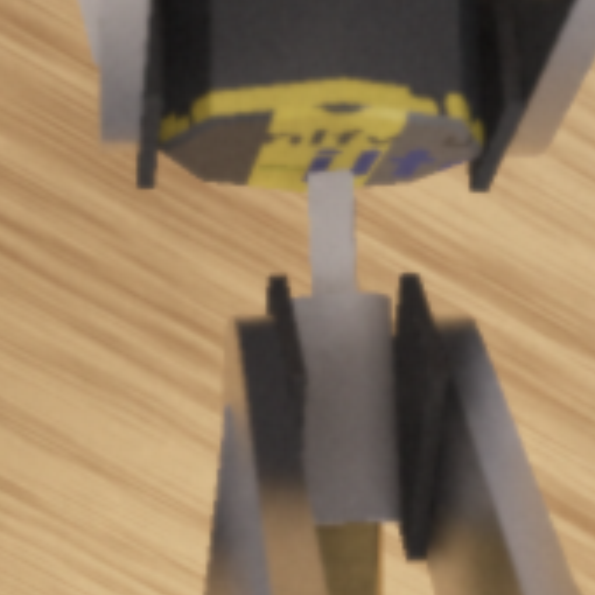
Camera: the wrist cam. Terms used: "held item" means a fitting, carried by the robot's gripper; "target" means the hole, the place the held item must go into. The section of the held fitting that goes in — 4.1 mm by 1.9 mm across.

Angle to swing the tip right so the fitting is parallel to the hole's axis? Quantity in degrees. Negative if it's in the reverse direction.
+1
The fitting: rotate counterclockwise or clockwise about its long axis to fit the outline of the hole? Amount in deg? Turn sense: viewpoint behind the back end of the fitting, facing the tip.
Unclear from this view: probably between 53 deg clockwise and 15 deg clockwise. I'd look again from closer, or from another side.
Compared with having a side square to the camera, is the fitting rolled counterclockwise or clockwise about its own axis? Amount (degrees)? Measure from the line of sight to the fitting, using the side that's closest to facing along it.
Unclear from this view: somewhere between 20 deg clockwise and 18 deg counterclockwise. I'd look again from closer, or from another side.
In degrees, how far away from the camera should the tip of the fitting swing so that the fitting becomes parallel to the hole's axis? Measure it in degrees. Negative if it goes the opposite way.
-1
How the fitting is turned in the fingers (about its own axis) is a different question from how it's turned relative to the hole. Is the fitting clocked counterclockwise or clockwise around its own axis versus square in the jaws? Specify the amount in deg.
Can't tell exactly from this view: probably between 12 deg counterclockwise and 51 deg counterclockwise. A closer look or another angle would help.
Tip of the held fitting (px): (330, 173)
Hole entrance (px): (282, 168)
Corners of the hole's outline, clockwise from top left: (260, 165), (306, 166), (303, 171), (258, 170)
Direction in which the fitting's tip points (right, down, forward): [-0.01, -0.98, 0.19]
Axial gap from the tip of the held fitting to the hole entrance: 1 mm
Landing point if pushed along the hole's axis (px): (330, 168)
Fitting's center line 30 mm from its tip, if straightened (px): (334, 485)
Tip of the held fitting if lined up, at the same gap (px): (282, 173)
